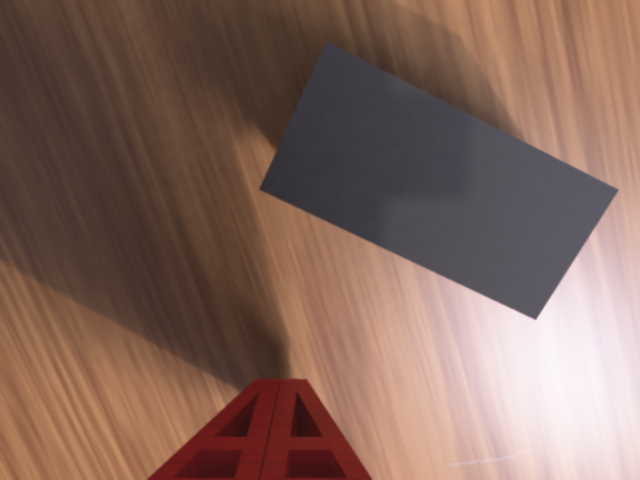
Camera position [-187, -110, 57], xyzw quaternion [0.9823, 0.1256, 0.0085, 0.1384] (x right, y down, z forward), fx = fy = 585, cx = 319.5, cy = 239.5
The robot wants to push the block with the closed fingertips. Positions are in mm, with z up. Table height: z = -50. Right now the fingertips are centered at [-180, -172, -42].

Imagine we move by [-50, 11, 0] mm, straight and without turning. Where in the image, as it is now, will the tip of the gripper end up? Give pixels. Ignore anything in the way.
[30, 291]

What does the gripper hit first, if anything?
Nothing

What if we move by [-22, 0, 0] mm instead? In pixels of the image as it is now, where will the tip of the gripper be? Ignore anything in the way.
[170, 380]

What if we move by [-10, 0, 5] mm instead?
[226, 409]
